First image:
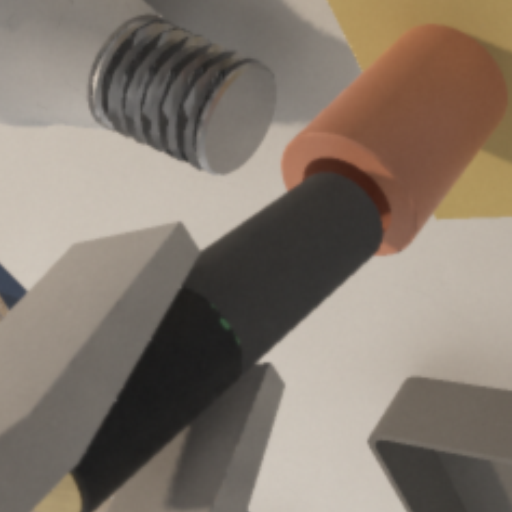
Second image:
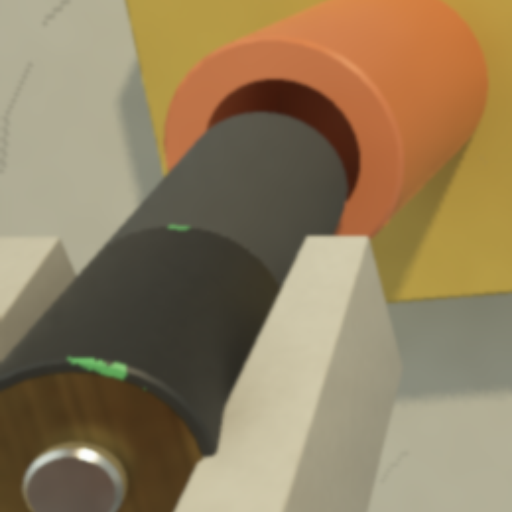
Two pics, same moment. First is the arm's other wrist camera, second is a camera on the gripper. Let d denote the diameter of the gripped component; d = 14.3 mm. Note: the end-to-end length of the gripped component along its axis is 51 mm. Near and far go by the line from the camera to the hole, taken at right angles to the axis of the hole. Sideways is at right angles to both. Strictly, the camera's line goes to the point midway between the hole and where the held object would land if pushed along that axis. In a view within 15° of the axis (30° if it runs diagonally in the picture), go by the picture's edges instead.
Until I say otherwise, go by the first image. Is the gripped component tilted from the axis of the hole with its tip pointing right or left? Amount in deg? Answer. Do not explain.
8° right
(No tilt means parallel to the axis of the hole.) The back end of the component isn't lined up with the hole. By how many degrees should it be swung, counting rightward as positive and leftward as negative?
+8°
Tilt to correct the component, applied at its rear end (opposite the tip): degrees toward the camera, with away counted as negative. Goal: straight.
-8°
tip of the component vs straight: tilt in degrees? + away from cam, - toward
+8°
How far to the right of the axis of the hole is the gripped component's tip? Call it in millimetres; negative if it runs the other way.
1.1
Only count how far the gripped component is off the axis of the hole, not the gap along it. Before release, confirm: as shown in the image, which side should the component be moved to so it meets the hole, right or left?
Left
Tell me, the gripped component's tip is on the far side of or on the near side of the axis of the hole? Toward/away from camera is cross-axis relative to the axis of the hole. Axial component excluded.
near side
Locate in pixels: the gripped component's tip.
[341, 216]
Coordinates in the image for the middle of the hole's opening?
[346, 198]
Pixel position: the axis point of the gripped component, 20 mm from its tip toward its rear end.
[246, 292]
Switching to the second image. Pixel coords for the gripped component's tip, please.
[266, 186]
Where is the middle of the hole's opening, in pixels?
[282, 155]
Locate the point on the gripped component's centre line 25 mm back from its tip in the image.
[196, 296]
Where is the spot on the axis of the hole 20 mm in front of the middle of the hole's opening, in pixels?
[182, 224]
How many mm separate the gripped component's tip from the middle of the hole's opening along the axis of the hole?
4.1 mm
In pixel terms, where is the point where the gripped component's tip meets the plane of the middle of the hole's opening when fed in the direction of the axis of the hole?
[284, 173]
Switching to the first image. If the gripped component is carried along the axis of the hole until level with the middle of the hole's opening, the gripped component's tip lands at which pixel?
[356, 199]
